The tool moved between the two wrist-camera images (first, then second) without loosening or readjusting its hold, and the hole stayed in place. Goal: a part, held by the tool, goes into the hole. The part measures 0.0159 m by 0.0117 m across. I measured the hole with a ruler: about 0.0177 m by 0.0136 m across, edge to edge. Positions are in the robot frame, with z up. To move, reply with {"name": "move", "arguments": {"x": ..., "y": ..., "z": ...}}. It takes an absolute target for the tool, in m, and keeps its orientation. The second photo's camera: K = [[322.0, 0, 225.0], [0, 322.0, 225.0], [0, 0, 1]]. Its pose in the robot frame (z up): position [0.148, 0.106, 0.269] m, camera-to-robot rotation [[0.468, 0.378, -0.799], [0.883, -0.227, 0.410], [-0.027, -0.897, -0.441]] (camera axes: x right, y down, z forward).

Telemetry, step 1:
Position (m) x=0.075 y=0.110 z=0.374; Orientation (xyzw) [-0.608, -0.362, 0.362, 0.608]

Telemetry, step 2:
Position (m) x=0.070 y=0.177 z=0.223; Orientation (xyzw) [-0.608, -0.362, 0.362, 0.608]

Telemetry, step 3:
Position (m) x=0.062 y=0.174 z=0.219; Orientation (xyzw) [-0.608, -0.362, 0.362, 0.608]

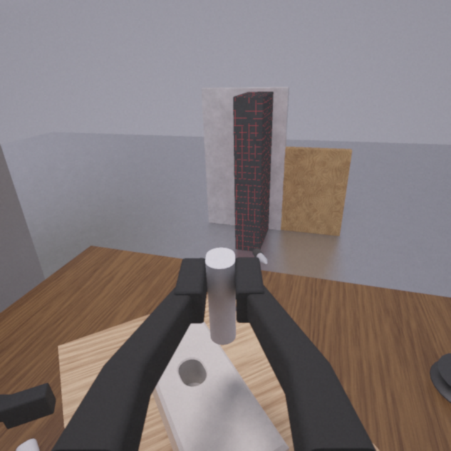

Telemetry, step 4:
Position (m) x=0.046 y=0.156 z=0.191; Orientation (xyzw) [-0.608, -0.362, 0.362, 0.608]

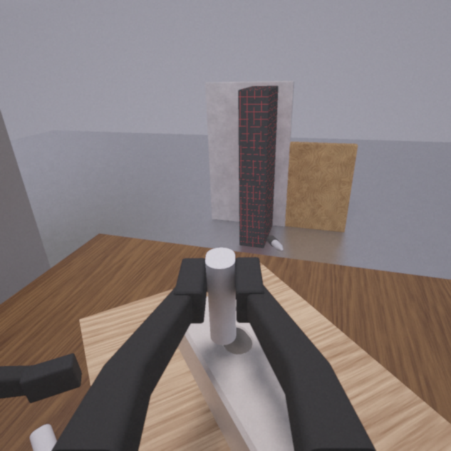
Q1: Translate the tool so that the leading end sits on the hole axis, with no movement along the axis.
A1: {"name": "move", "arguments": {"x": 0.046, "y": 0.163, "z": 0.191}}

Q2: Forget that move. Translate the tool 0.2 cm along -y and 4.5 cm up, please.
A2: {"name": "move", "arguments": {"x": 0.046, "y": 0.154, "z": 0.236}}

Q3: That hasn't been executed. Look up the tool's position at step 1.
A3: x=0.075 y=0.110 z=0.374
